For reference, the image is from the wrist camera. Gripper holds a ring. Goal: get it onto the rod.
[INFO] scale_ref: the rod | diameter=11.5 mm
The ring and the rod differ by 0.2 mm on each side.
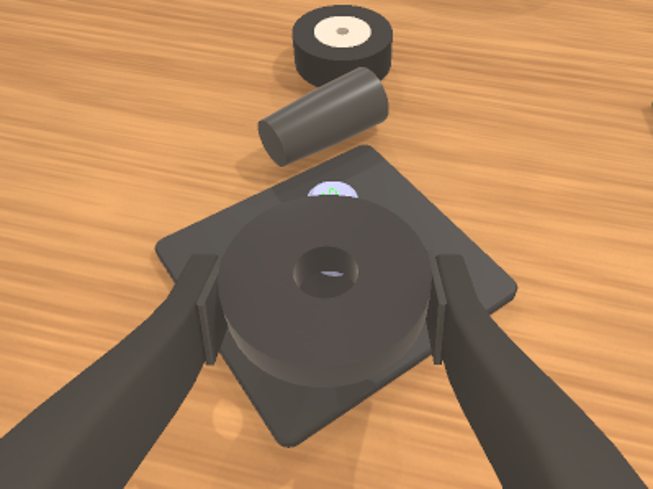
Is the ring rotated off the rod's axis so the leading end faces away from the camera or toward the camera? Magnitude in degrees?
0°
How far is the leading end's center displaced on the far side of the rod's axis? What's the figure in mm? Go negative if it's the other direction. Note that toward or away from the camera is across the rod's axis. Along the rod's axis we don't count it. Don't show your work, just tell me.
-27.2
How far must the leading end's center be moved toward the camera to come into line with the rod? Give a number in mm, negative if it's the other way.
-27.2
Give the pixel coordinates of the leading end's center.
[327, 295]
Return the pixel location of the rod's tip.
[332, 195]
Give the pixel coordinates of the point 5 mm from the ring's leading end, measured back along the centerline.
[326, 280]
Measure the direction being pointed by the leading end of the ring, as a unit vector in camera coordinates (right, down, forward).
[-0.02, 0.59, 0.80]
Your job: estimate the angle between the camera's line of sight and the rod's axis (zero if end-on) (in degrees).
44°
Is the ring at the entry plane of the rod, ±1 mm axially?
Yes
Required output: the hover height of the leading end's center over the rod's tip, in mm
0.2 mm
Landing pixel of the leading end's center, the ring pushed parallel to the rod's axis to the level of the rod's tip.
[327, 296]
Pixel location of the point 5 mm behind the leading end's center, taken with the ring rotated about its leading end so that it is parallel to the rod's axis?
[326, 280]
